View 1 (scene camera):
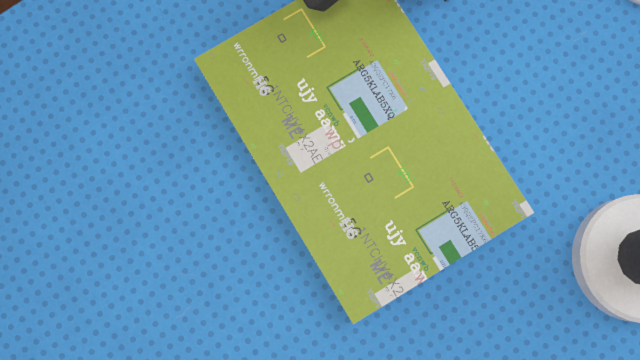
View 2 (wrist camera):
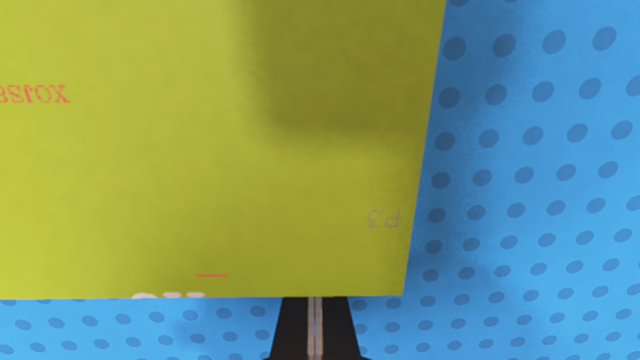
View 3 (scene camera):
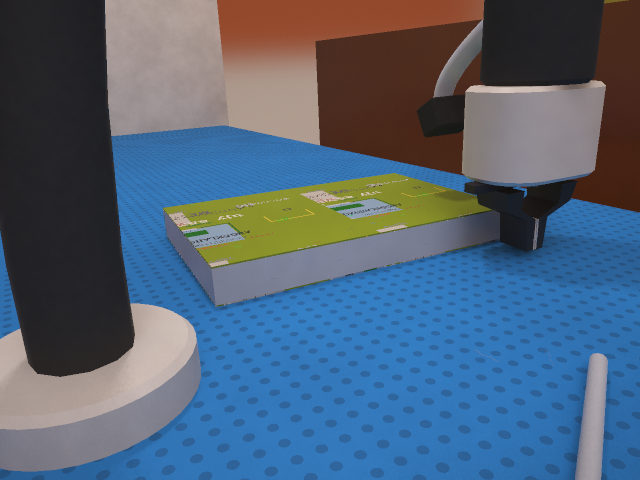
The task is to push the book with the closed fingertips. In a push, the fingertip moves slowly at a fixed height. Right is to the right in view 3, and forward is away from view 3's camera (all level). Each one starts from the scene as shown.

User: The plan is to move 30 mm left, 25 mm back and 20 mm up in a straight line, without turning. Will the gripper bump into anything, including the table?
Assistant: No

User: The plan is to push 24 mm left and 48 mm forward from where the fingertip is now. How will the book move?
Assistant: It slides, and turns counterclockwise by about 15° (seen from above).

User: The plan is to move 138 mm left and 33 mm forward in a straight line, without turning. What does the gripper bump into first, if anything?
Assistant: The book

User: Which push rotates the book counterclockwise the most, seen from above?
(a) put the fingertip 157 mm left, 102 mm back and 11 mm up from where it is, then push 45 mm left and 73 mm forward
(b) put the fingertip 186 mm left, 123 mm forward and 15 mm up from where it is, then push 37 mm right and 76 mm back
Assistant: (b)

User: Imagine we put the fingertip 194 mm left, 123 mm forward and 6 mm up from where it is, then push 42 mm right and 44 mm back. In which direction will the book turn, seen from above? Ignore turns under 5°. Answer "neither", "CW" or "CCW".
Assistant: neither

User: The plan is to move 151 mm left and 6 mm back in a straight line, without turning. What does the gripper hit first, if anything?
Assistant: The book

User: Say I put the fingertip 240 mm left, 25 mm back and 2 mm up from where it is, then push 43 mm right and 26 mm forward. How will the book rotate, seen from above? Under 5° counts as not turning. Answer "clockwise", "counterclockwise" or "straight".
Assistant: straight

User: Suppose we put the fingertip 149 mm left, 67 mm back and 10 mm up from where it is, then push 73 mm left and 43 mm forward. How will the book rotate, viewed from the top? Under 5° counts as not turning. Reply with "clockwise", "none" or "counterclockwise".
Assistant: clockwise

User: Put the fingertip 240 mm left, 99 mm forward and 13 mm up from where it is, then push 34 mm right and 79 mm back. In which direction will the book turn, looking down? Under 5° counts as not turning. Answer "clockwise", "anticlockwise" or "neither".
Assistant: anticlockwise

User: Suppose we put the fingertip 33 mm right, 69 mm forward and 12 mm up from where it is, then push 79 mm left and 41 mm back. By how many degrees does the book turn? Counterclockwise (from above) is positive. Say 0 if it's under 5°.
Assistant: -9
